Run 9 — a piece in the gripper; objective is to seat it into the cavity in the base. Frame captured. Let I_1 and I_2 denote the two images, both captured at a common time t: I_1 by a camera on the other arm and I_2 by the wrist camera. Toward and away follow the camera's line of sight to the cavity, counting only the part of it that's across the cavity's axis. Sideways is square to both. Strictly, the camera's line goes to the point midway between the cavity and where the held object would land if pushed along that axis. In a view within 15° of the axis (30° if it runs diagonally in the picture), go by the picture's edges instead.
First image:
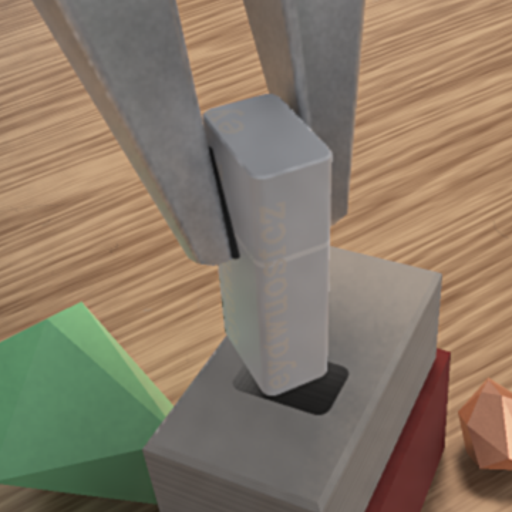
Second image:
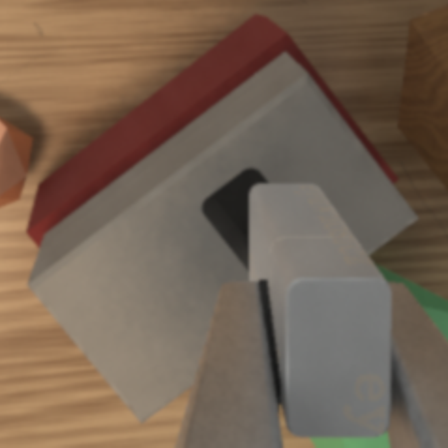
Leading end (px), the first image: [274, 349]
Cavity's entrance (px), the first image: [290, 378]
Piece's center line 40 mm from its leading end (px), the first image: [266, 151]
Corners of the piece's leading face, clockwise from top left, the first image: [221, 326], [281, 304], [331, 373], [267, 400]
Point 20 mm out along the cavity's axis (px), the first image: [283, 295]
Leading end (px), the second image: [285, 238]
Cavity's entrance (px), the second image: [257, 225]
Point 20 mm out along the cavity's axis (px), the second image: [274, 272]
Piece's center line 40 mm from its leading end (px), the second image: [333, 346]
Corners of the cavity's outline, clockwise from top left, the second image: [196, 205], [253, 162], [318, 246], [261, 288]
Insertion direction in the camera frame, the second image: [-0.02, -0.10, 0.99]
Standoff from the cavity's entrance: 10 mm
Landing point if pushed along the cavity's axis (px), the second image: [275, 216]
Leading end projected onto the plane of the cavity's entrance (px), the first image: [279, 390]
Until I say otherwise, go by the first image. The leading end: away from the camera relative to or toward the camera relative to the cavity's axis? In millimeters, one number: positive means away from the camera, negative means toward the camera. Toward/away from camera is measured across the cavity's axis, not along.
-3
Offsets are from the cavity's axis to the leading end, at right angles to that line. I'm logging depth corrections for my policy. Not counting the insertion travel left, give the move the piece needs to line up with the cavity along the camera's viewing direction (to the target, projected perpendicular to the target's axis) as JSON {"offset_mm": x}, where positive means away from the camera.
{"offset_mm": 3}
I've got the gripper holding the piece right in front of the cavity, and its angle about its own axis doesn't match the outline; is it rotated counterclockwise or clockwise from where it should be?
It's rotated 38° clockwise from where it should be.
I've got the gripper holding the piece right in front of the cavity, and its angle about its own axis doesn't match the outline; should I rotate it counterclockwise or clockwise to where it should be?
Rotate it 38° counterclockwise.
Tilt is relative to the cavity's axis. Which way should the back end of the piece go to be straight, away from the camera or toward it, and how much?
Away from the camera, 3 degrees.
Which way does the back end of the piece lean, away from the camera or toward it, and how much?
Toward the camera, 3 degrees.
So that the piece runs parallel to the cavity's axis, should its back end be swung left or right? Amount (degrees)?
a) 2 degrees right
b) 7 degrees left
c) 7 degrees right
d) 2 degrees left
d
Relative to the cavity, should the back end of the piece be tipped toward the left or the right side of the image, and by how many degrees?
Toward the left side, 2 degrees
